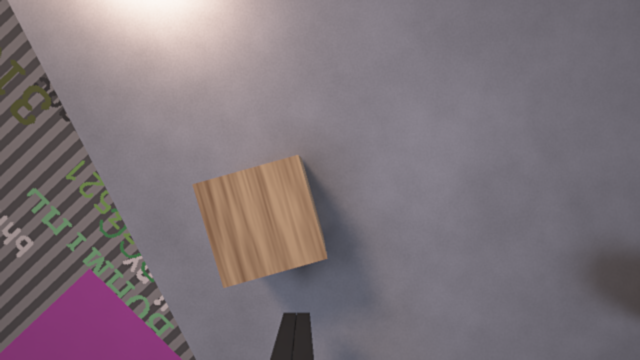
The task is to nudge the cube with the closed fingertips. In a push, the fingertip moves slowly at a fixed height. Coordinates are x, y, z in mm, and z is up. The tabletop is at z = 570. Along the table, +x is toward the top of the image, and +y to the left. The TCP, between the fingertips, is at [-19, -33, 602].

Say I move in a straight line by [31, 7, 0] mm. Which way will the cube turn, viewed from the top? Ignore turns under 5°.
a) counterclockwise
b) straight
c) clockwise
b

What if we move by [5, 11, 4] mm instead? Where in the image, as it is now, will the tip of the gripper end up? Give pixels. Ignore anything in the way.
[269, 318]

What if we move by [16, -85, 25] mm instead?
[538, 310]

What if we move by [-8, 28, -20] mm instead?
[239, 320]
